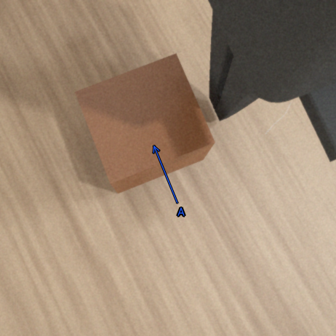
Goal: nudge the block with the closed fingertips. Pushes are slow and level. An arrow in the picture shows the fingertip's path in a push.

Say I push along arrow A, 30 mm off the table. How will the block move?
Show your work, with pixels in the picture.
The push goes from (177, 202) to (154, 146).
In the picture, it goes mostly up.
The center of mass is at (144, 128). Projected to the push's height, it's at (144, 122).
The push's line passes through the center of mass.
Pushing up, through the center of mass, slides it with almost no turn.
Answer: It slides along with almost no turn.
